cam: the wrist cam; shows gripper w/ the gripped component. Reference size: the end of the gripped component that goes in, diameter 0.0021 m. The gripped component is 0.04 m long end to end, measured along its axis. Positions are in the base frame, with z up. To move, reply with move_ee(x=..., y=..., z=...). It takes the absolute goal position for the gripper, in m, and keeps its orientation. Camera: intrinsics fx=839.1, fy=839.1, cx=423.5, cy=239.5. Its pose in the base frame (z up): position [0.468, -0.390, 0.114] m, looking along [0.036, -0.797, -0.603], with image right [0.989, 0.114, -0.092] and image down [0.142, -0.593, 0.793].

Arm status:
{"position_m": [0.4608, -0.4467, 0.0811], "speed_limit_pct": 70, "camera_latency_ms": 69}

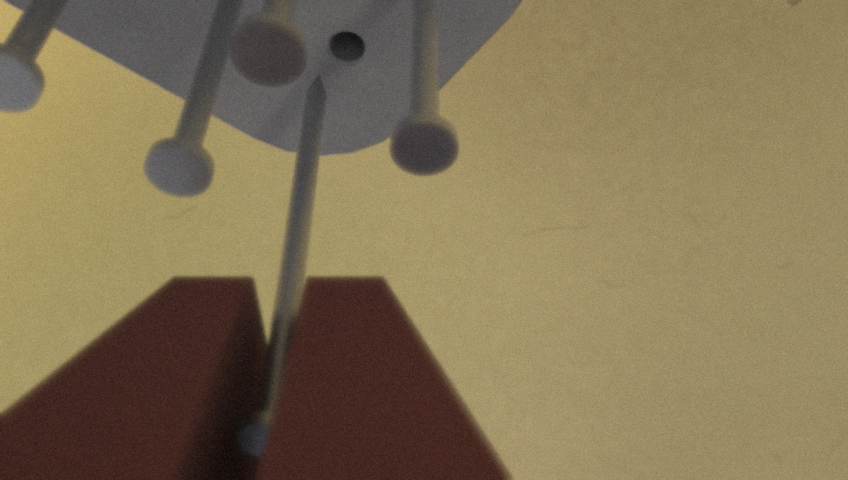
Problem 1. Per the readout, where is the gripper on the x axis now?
0.4608 m
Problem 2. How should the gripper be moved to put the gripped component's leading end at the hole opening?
move_ee(x=0.4634, y=-0.4434, z=0.0803)
